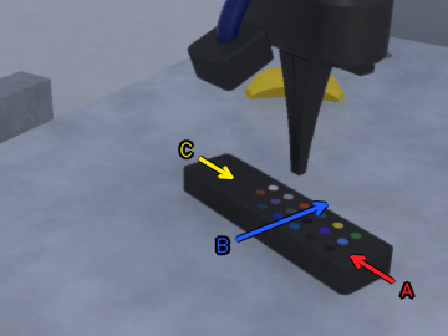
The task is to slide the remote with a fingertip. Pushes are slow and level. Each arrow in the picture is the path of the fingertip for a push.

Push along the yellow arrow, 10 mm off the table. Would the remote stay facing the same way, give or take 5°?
Yes.
